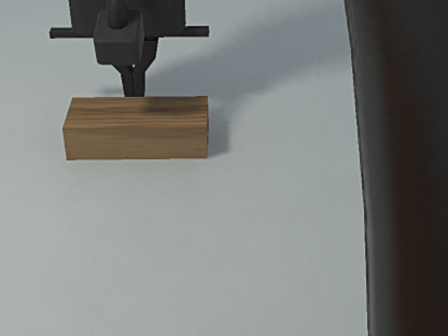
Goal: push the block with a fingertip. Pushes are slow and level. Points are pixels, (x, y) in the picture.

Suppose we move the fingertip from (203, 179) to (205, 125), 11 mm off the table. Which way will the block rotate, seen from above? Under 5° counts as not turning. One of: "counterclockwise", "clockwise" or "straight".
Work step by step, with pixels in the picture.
In the picture, it goes mostly up.
The center of mass is at (138, 127).
The push's line passes right of the center of mass.
Pushing up, right of the center of mass, turns it counterclockwise.
Answer: counterclockwise
